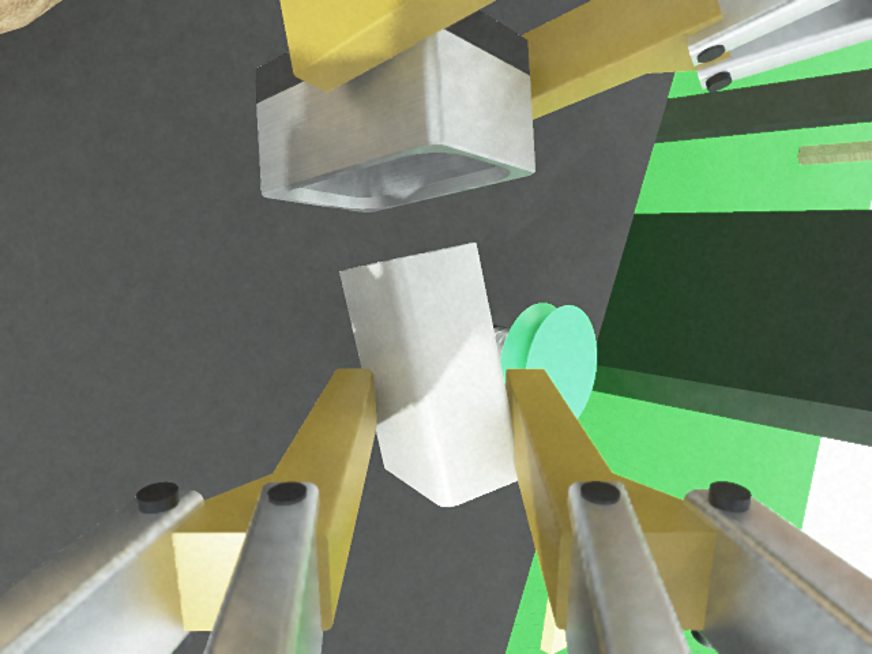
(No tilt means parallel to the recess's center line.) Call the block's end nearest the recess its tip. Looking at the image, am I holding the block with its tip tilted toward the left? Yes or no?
Yes
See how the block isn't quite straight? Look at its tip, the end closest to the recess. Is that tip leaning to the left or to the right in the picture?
Left
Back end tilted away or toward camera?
away
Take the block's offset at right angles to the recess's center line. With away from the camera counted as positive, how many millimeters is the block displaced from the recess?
3 mm
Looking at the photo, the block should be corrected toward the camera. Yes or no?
Yes
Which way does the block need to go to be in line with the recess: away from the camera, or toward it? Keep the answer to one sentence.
It needs to go toward the camera.
